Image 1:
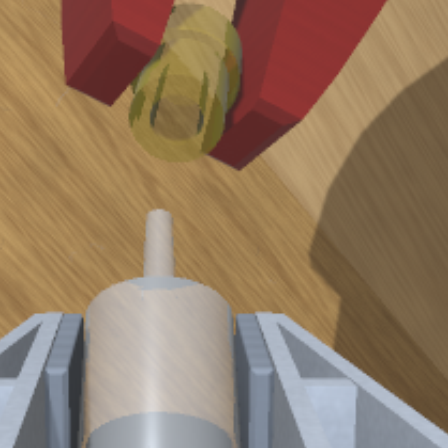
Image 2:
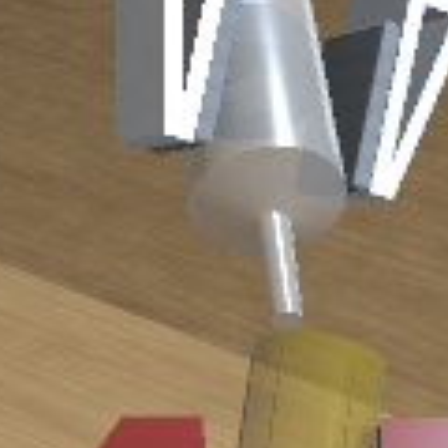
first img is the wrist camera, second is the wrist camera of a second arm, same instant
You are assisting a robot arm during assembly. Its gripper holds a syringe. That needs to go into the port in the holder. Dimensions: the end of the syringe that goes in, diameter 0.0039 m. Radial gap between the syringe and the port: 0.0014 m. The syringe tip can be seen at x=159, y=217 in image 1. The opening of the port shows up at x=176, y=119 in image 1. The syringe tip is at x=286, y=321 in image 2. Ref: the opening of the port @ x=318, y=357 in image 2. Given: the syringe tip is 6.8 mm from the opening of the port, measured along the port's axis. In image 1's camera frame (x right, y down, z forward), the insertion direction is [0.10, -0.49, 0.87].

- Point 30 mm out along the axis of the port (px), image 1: x=150, y=245
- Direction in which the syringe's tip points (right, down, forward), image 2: [0.13, 0.79, -0.59]
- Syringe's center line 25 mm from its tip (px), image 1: x=159, y=398
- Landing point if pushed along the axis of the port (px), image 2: x=276, y=388
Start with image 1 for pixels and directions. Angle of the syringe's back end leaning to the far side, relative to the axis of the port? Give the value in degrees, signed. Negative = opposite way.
+19
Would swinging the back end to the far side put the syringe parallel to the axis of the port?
No
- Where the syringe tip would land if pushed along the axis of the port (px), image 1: x=164, y=191
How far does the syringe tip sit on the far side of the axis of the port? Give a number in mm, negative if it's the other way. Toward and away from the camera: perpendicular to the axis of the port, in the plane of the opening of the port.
+10.1
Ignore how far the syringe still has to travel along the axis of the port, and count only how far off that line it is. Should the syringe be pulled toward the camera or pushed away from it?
pulled
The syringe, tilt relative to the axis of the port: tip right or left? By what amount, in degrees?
Left, 9 degrees
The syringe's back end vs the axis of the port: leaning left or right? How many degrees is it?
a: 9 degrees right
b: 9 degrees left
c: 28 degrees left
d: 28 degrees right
a
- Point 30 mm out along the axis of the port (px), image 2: x=356, y=64
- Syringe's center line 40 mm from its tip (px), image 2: x=243, y=35
